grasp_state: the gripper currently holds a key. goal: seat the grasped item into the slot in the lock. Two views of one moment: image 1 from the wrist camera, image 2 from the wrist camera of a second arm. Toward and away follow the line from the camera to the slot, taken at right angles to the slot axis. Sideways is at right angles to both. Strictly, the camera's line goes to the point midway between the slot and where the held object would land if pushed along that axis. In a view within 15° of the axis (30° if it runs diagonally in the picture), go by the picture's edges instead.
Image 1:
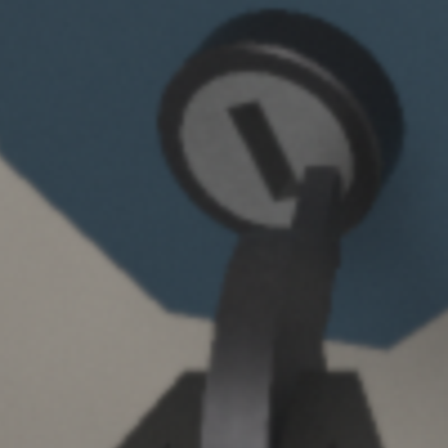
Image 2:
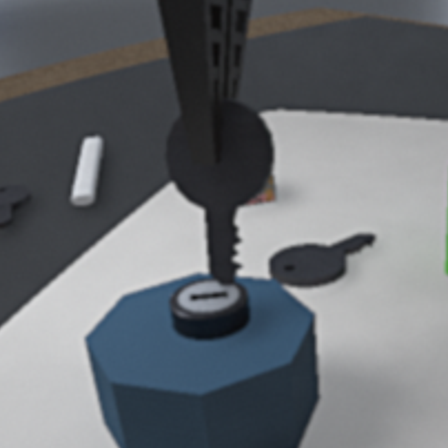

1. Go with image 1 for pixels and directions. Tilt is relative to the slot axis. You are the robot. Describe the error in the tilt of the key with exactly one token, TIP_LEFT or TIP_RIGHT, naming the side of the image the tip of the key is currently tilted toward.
TIP_LEFT
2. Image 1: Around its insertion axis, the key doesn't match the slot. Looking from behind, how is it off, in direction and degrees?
Clockwise by 21°
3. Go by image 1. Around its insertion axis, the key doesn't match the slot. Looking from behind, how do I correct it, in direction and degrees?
Counter-clockwise by 21°
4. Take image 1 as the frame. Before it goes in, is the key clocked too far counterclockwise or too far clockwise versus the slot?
clockwise
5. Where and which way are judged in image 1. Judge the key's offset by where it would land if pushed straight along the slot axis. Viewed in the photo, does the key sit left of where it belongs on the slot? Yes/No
No
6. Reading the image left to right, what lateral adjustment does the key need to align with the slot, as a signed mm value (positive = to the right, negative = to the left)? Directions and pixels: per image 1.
-6.1 mm
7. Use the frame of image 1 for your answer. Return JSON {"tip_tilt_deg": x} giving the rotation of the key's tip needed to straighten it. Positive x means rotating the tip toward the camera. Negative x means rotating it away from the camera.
{"tip_tilt_deg": 10}
